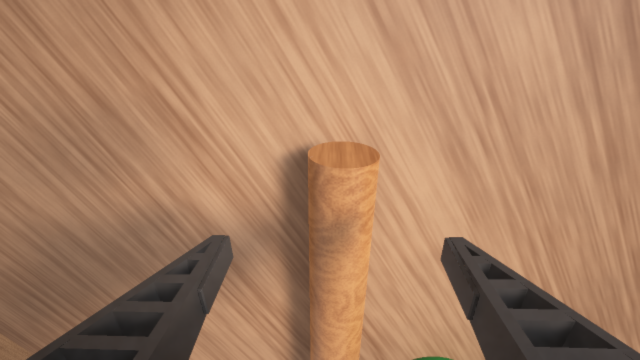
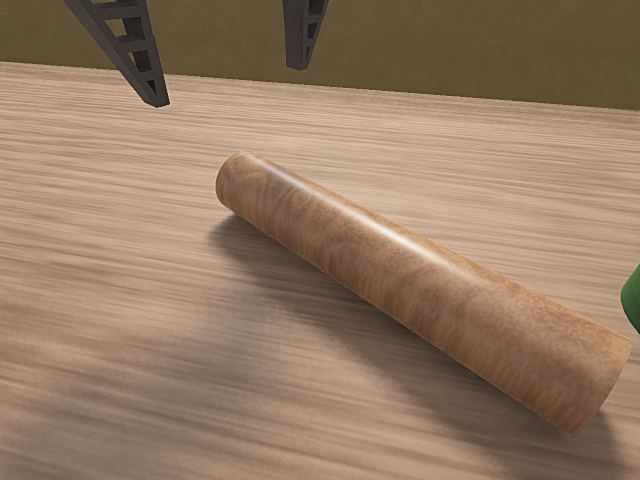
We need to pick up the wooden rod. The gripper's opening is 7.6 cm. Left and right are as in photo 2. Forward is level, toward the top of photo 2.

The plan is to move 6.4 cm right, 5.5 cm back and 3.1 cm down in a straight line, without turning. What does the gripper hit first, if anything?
Nothing
